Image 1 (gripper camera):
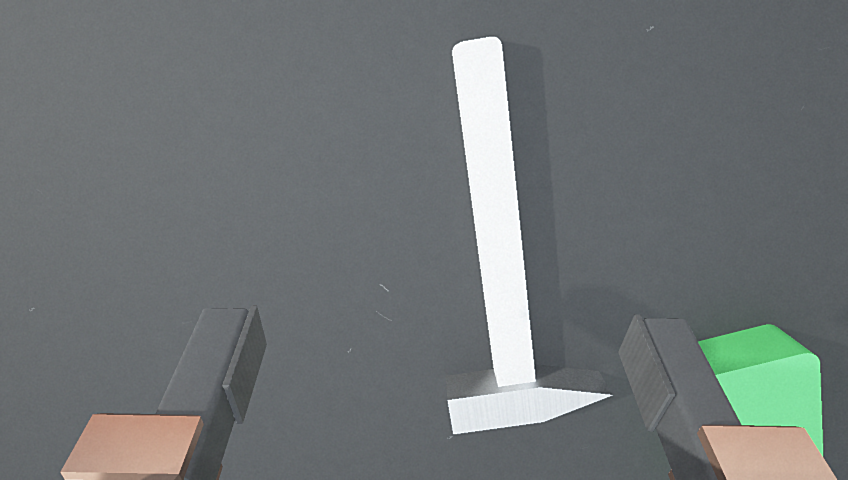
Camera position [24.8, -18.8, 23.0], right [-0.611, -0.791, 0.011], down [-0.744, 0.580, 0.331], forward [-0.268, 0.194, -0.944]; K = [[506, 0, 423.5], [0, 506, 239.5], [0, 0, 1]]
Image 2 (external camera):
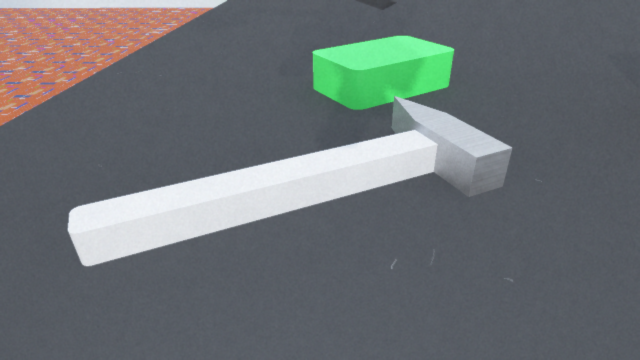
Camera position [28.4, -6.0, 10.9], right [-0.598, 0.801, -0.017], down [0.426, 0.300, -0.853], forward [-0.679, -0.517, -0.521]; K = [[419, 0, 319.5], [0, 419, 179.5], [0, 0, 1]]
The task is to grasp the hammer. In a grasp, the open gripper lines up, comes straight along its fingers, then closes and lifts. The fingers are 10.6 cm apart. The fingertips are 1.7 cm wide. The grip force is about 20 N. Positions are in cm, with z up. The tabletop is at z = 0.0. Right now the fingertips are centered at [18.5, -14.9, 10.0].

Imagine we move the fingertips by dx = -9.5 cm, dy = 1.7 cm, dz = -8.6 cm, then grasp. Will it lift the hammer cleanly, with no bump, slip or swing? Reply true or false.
true

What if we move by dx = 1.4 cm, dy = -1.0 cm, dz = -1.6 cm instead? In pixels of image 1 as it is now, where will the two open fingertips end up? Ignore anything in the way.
[271, 249] and [611, 258]

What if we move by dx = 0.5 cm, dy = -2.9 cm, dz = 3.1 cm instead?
[300, 305] and [778, 316]

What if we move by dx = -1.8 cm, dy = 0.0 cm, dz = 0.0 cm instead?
[305, 368] and [656, 375]

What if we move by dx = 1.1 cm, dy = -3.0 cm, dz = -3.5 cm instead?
[333, 202] and [645, 211]

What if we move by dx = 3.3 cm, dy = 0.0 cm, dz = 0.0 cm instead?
[175, 239] and [563, 249]

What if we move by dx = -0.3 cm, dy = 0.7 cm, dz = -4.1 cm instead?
[286, 287] and [571, 294]

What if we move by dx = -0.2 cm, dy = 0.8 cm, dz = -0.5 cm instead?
[253, 335] and [600, 342]
